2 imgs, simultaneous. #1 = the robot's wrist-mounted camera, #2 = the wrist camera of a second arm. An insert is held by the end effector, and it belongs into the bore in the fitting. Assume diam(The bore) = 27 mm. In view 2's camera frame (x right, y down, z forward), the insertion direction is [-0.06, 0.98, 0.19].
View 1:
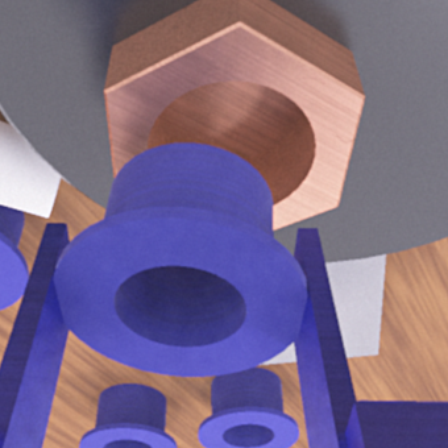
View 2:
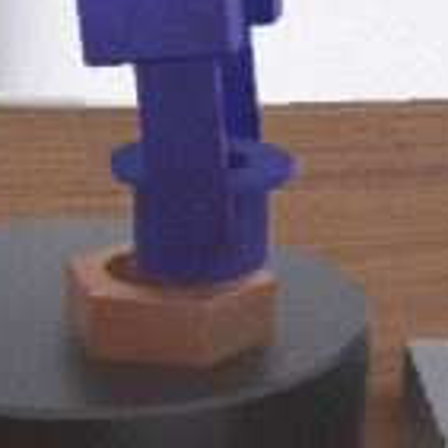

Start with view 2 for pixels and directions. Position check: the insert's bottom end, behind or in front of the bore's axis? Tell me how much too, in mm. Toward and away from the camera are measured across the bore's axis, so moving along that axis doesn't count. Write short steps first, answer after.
View 2: leading end at (200,257), bore at (170,267)
View 1: leading end at (191,208), bore at (231,155)
Let g be the gap along the axis, d the offset away from view 2's camera, and s the offset to the right in view 2
s ≈ 5.9 mm
In view 2 it looks 2.1 mm out along the axis: 0.95 g + 0.32 d = 2.1
In view 1 it looks -6.9 mm across the axis (right is positive): 0.99 d + 0.12 s = -6.9
Solving: g = 4.8 mm, d = -7.7 mm
Final answer: 7.7 mm in front
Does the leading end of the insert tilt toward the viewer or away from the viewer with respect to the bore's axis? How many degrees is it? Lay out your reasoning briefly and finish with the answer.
If it were straight, the insert would be seen about 72° from end-on
It's seen about 68° from end-on
Its tail end leans 72 - 68 = 4° toward the viewer, so its leading end points away from the viewer
Final answer: 4 degrees away
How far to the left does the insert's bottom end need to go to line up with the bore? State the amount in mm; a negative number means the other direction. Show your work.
Leading end at (200,257), bore at (170,267)
Gap along the axis ≈ 4.9 mm
Pushed straight in, it lands at (199,280)
Its miss has a component of 29.2 px to the right
Scale that way ≈ 4.92 px/mm
Offset = 29.2 / 4.92 = 5.9 mm
Final answer: 5.9
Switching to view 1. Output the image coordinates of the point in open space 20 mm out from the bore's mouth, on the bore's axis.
(234,246)
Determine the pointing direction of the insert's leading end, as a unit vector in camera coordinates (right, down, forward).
[0.05, -0.75, 0.66]
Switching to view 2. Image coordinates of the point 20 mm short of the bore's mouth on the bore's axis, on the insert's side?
(173,174)
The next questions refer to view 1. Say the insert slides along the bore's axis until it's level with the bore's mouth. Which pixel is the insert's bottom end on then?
(191,188)
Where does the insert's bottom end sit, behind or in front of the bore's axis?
behind
